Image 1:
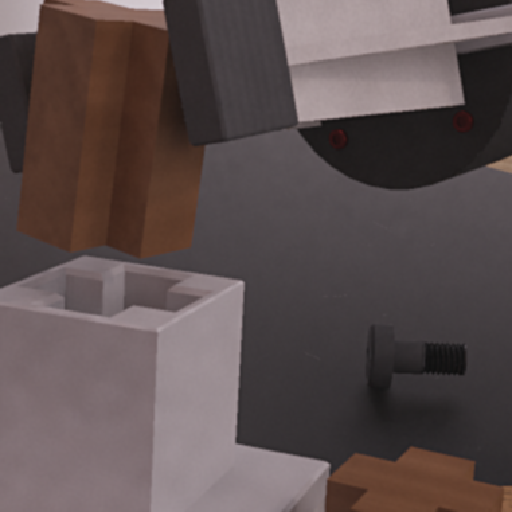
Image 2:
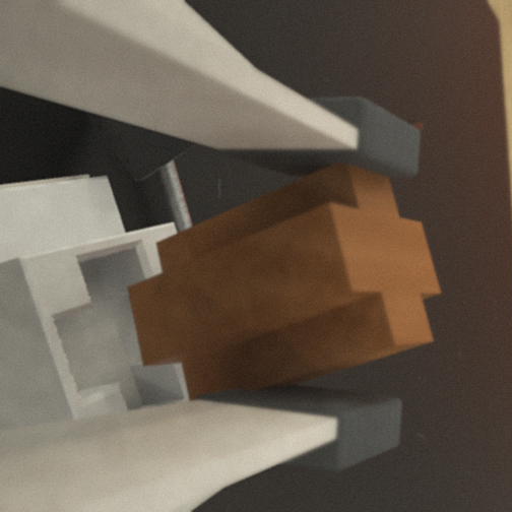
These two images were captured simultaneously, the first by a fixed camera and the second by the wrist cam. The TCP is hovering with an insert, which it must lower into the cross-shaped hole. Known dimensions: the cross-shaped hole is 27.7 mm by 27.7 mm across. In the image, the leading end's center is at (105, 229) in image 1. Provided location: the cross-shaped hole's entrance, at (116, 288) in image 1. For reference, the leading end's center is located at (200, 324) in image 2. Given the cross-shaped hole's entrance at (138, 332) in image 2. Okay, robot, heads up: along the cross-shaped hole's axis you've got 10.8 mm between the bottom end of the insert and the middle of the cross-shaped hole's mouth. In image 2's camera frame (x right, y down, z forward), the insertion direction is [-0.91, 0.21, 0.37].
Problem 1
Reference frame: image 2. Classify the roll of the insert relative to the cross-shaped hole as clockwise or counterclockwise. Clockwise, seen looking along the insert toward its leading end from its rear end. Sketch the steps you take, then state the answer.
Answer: Across its leading end, its midline runs from (183, 245) to (218, 406)
Matched to the cross-shaped hole, that would run from (168, 246) to (232, 400)
So it's rolled about 15° clockwise
=> Clockwise

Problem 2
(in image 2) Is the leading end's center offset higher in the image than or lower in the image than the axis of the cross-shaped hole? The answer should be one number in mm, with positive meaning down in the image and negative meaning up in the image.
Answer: 0.9

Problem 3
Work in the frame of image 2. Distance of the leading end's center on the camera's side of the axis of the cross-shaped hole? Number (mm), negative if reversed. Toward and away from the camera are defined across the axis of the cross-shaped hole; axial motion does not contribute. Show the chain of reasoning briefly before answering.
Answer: Image 2: leading end at (200, 324), cross-shaped hole at (138, 332)
Image 1: leading end at (105, 229), cross-shaped hole at (116, 288)
Let g be the gap along the axis, d the offset away from image 2's camera, and s the offset downward in image 2
s ≈ 0.9 mm
In image 2 it looks 9.4 mm out along the axis: 0.71 g + 0.7 d = 9.4
In image 1 it looks 10.0 mm out along the axis: 0.96 g - 0.23 d + 0.17 s = 10.0
Solving: g = 10.8 mm, d = 2.4 mm
=> -2.4

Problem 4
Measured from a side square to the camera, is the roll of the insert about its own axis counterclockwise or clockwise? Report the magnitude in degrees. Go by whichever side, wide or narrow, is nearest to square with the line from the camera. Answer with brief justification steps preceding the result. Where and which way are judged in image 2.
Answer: Across its leading end, its midline runs from (183, 245) to (218, 406)
Square to the camera, that would run from (170, 245) to (230, 401)
So it's rolled about 13° clockwise
=> Clockwise, 13 degrees

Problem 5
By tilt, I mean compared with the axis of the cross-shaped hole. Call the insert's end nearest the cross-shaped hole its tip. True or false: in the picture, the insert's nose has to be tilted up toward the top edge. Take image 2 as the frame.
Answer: True

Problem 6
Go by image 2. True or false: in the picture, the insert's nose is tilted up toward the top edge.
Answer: False
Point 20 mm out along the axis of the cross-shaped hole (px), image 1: (120, 175)
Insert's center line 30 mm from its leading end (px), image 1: (127, 55)
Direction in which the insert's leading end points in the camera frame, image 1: [-0.18, 0.96, 0.23]
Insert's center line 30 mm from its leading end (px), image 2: (352, 267)
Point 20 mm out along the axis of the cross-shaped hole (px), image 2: (235, 310)
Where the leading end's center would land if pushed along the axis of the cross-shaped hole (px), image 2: (150, 335)
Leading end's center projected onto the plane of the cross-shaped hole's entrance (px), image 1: (103, 290)
